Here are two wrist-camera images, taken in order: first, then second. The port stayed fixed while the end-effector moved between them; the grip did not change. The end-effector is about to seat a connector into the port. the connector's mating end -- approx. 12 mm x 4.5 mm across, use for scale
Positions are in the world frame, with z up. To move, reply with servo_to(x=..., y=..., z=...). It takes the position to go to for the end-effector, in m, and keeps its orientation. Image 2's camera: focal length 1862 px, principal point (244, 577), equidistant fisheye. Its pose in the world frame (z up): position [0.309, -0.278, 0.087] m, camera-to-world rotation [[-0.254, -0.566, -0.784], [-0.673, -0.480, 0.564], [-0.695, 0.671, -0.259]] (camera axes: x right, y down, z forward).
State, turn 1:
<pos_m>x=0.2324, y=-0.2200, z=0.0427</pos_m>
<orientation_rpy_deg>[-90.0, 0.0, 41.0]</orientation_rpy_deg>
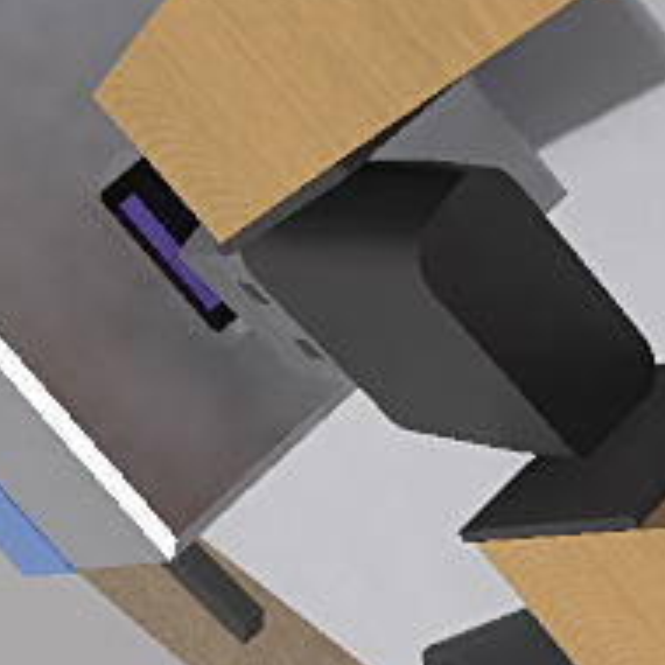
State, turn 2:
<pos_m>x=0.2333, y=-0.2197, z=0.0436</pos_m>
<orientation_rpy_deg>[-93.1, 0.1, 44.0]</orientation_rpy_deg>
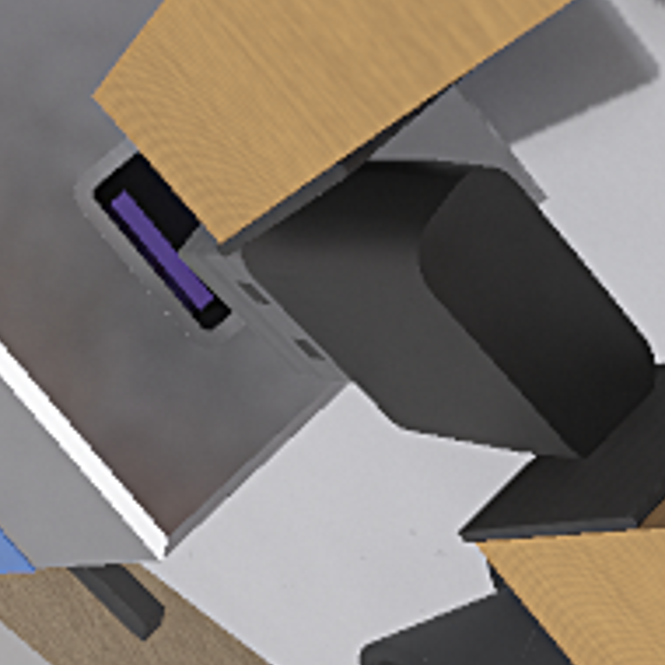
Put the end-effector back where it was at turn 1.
servo_to(x=0.2324, y=-0.2200, z=0.0427)

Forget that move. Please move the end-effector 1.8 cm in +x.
servo_to(x=0.2513, y=-0.2197, z=0.0436)
